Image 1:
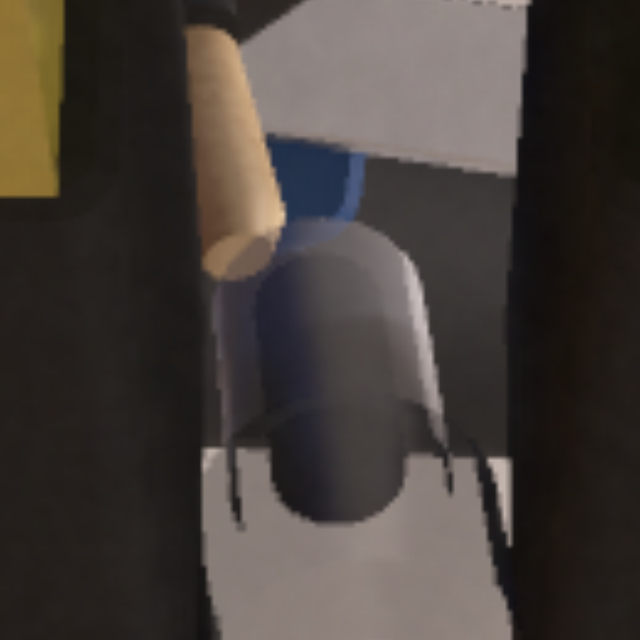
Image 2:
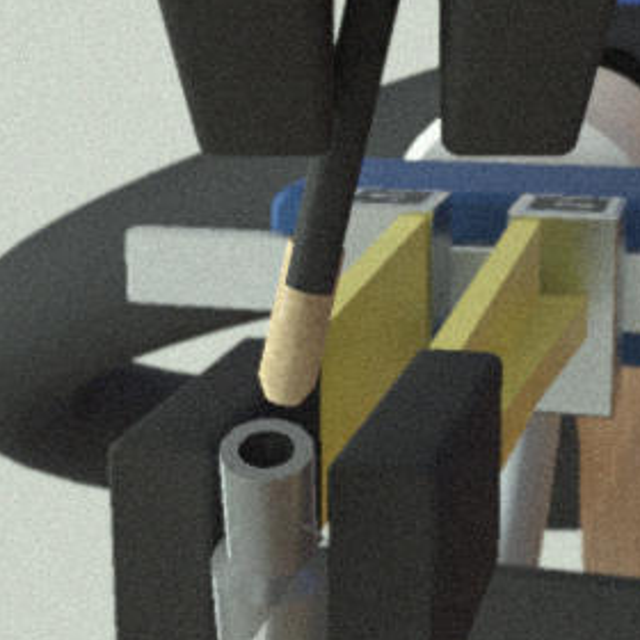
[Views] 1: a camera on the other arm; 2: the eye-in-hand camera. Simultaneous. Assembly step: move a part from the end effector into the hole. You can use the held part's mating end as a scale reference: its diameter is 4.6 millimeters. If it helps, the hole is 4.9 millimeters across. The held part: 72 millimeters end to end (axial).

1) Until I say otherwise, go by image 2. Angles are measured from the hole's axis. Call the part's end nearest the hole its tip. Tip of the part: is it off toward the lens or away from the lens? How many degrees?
Toward the lens, 15°

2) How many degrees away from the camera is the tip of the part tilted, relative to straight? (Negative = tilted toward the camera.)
-15°

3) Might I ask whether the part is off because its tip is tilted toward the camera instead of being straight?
Yes

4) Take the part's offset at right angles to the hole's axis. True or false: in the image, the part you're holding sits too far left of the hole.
False

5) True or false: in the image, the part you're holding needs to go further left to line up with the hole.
True

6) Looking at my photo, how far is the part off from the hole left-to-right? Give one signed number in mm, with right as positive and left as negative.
+2 mm

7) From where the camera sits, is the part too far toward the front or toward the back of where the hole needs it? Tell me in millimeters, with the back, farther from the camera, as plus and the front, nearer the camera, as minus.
-4 mm

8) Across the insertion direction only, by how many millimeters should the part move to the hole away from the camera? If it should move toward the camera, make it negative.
+4 mm

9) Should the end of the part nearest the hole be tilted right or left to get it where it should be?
right

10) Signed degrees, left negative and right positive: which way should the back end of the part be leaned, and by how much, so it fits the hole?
-14°
